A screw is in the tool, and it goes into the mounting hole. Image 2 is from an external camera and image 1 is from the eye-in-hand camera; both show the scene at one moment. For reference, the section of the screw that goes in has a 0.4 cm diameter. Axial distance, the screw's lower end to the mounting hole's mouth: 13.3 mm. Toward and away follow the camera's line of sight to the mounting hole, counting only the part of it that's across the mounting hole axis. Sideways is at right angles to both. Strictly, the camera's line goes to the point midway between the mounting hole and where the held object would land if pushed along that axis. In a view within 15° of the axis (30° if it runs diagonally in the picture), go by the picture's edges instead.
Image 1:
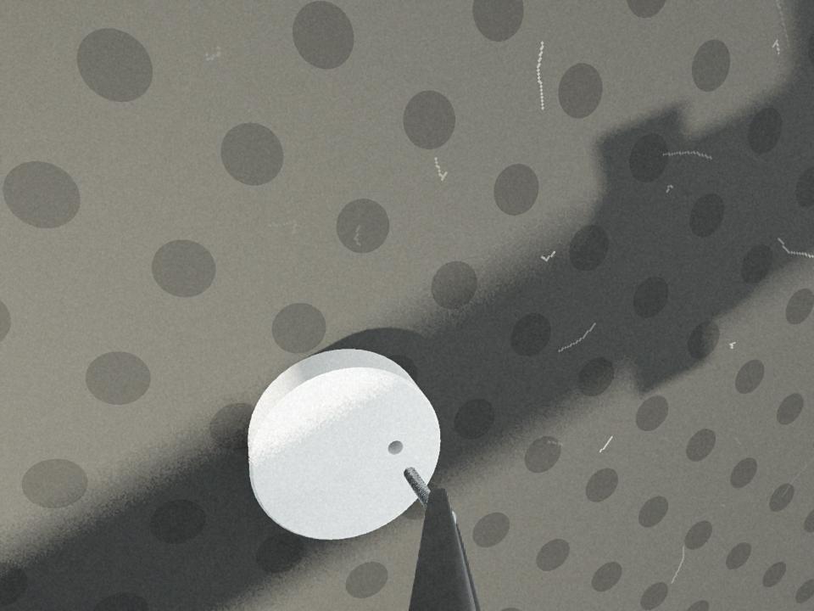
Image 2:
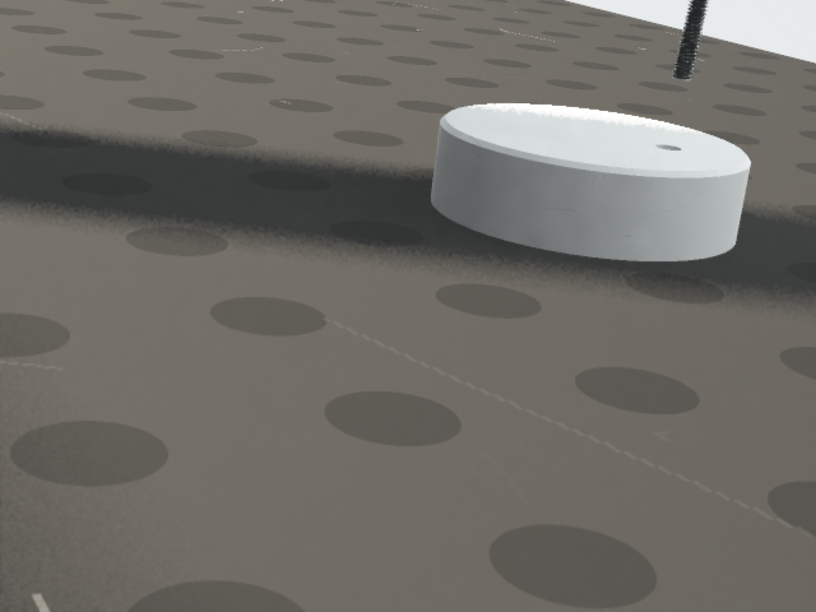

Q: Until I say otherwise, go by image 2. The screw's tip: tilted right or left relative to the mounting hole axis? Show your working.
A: Tip at (681, 79)
10 mm back along its center line: (693, 26)
If it were straight, that would be at (690, 25)
The difference has a component of 3.1 px right
At about 5.43 px/mm, that's 3.1 / 5.43 = 0.6 mm
Its rear end leans asin(0.6 / 10) = 3° that way, so its tip points left
So: Left
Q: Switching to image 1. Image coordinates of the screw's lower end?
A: (409, 472)
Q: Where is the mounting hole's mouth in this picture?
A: (395, 447)
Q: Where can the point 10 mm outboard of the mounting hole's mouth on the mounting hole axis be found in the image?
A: (405, 465)
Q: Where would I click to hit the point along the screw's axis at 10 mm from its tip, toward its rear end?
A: (422, 491)
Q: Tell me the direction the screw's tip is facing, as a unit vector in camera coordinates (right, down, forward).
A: [-0.35, -0.24, 0.90]
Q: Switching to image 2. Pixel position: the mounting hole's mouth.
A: (668, 147)
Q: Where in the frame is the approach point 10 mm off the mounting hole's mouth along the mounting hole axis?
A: (677, 96)
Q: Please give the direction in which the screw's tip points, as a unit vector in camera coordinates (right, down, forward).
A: [-0.17, 0.94, 0.30]
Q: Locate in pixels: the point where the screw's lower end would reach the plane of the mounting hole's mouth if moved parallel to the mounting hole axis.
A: (669, 147)
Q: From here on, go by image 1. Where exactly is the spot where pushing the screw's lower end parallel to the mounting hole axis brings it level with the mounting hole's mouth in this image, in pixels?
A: (396, 448)
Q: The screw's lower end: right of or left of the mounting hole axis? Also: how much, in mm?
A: Right, 0.1 mm
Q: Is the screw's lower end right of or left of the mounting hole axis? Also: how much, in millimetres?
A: Right, 0.1 mm
